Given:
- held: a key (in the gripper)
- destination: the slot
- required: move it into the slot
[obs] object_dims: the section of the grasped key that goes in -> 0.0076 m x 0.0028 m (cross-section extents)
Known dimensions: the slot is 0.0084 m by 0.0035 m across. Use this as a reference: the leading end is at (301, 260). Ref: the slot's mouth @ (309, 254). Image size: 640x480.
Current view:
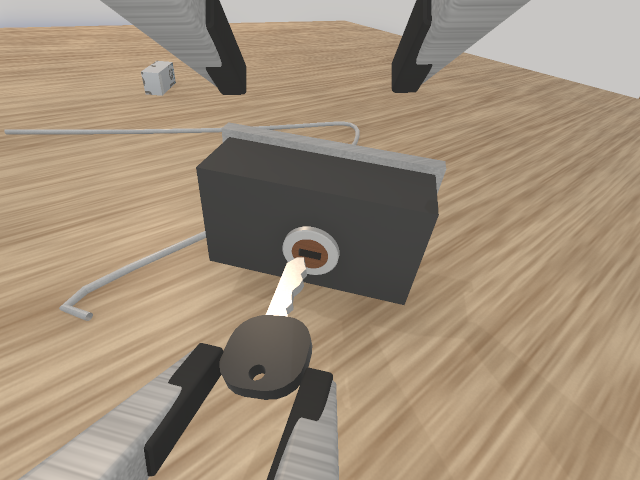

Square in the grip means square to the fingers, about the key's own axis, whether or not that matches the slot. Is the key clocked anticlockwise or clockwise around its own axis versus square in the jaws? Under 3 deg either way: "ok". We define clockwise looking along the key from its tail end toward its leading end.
Anticlockwise
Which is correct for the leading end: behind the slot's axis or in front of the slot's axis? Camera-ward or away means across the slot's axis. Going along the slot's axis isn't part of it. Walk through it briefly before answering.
Leading end at (301, 260), slot at (309, 254)
Gap along the axis ≈ 11.6 mm
Pushed straight in, it lands at (309, 239)
Its miss has a component of 14.1 px toward the viewer
Scale that way ≈ 2.11 px/mm
Offset = 14.1 / 2.11 = 6.7 mm
So: In front
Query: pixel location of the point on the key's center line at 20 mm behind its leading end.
(284, 307)
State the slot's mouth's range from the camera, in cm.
12.6 cm
